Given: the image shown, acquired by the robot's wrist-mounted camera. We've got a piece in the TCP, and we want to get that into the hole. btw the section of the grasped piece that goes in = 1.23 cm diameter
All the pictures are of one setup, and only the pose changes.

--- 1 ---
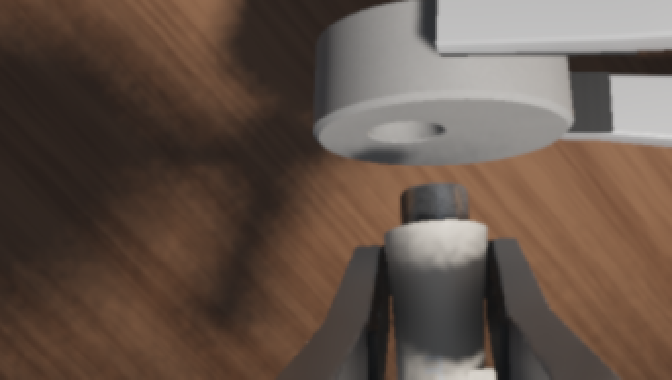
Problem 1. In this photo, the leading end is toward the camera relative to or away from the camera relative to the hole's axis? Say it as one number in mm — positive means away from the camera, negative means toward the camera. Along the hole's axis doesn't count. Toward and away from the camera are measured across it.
-4.6
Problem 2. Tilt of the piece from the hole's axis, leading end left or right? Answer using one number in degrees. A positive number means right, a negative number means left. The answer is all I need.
-1
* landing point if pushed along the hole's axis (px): [432, 125]

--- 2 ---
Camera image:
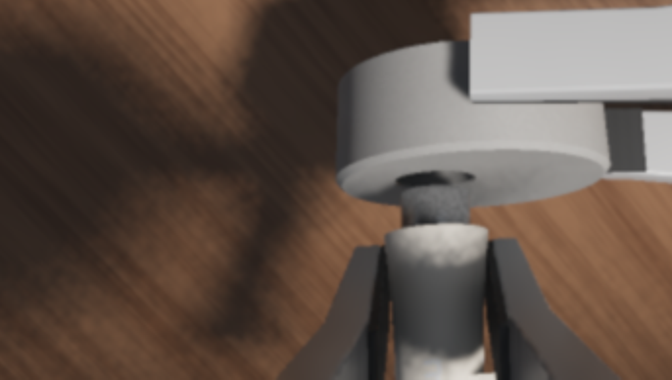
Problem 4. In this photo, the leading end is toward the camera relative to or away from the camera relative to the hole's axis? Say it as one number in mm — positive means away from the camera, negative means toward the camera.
0.0
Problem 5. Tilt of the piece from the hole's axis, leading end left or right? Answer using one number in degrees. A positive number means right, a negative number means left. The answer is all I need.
0
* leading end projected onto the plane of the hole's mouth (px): [434, 180]

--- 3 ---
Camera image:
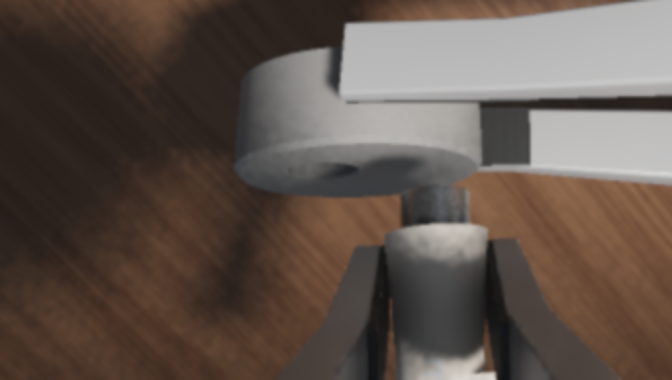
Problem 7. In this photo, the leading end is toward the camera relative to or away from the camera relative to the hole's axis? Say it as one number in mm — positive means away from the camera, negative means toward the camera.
-21.3
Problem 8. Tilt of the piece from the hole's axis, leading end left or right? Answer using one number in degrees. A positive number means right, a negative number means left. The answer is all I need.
0
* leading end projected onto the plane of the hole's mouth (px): [433, 140]

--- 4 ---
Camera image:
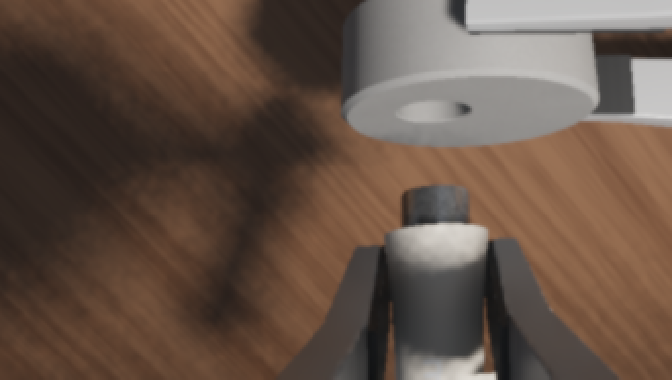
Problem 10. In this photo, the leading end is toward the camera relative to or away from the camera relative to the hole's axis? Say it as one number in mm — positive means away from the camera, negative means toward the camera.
-4.2
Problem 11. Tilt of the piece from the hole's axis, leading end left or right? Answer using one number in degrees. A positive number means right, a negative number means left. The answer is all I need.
0
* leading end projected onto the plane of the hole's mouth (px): [432, 105]

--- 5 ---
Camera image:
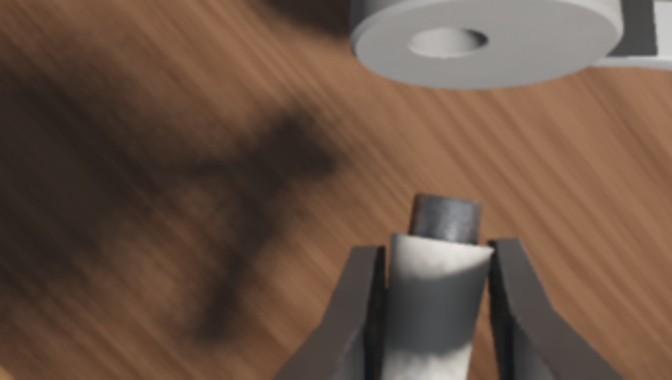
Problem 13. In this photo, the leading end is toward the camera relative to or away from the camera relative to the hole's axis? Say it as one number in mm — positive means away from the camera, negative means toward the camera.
9.5
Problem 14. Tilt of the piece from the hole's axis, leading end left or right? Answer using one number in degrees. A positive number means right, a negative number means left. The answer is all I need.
11
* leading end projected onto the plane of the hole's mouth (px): [444, 61]

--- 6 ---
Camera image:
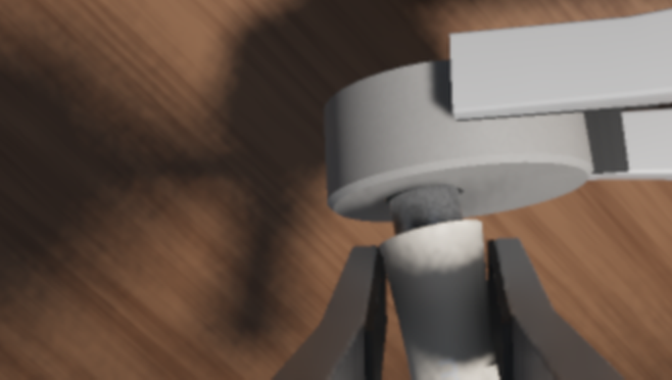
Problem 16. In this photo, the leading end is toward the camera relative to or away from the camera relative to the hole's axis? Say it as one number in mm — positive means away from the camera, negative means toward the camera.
-5.7
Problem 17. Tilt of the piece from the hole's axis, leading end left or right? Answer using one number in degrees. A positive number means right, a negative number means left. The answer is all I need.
-5
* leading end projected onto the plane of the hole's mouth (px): [422, 190]

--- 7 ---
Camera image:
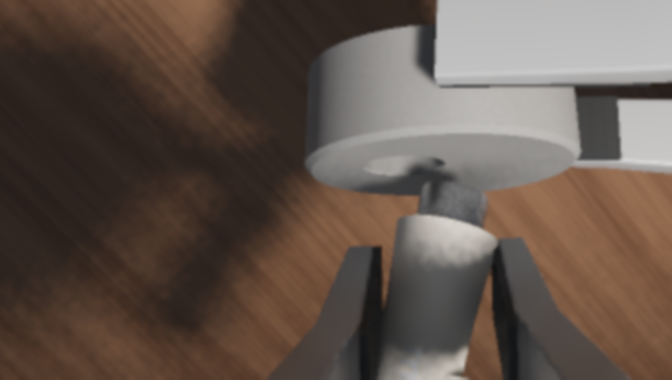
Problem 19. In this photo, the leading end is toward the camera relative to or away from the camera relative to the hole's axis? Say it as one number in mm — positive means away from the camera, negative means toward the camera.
2.6
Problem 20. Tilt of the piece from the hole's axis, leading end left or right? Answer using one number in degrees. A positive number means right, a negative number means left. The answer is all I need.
15
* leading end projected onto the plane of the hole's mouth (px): [455, 166]

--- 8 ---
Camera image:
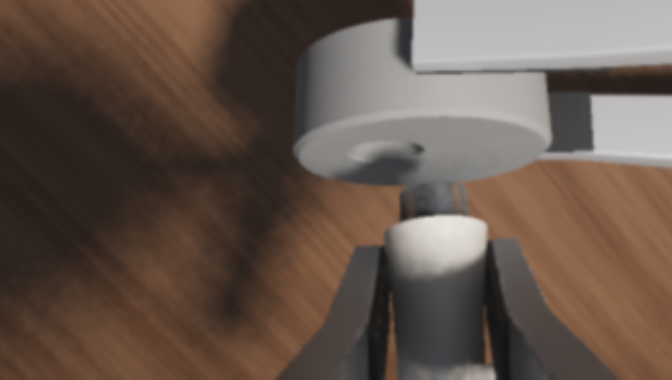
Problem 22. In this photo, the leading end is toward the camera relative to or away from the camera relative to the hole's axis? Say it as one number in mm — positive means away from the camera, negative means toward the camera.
-7.1
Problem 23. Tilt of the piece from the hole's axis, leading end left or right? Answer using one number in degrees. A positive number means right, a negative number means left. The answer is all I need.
-1
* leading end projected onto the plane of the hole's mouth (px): [431, 139]
